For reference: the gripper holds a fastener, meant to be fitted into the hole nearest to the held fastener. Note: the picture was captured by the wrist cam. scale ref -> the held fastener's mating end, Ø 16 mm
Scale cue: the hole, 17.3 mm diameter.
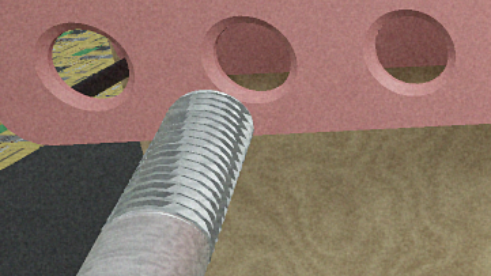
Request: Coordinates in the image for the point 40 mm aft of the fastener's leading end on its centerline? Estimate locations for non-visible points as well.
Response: [159, 239]
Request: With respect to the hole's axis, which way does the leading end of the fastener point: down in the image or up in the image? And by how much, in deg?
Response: Up, 7 deg
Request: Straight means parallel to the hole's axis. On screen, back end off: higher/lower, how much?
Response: Lower, 7°
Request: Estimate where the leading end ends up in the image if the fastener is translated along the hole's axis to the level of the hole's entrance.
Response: [262, 80]
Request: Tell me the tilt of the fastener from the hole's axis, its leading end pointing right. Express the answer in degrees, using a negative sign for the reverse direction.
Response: -10
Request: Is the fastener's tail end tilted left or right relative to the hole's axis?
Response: Right
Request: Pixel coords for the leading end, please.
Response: [212, 122]
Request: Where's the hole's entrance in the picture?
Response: [249, 60]
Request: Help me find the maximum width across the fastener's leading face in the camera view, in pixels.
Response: 81 px
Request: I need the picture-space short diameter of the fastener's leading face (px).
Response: 61 px
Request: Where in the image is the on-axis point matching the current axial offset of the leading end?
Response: [197, 100]
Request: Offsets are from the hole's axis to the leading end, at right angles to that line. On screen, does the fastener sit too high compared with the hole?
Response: No
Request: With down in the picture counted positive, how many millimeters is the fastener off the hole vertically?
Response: 4.8 mm
